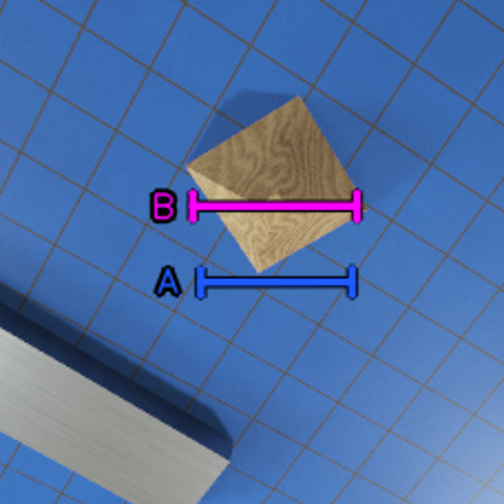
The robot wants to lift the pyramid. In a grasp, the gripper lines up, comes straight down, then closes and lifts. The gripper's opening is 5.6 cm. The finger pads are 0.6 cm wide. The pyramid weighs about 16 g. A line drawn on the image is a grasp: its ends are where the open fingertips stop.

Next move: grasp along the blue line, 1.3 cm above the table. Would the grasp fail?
Yes
